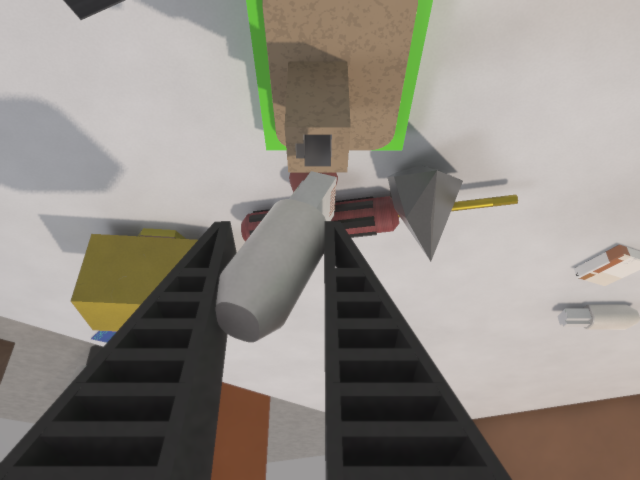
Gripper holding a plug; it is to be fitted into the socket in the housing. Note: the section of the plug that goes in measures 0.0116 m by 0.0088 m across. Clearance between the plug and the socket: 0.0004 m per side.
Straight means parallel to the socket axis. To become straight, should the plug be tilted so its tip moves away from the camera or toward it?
It should be tilted so its tip moves toward the camera.

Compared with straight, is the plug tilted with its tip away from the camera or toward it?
It's tilted with its tip away from the camera.

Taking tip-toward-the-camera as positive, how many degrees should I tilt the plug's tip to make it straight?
17 degrees

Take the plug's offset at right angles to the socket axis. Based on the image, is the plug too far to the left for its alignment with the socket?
No

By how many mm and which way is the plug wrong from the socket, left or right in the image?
1 mm right

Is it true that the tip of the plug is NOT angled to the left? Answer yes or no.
yes

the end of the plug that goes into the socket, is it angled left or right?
right

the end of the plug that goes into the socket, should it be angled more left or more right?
left
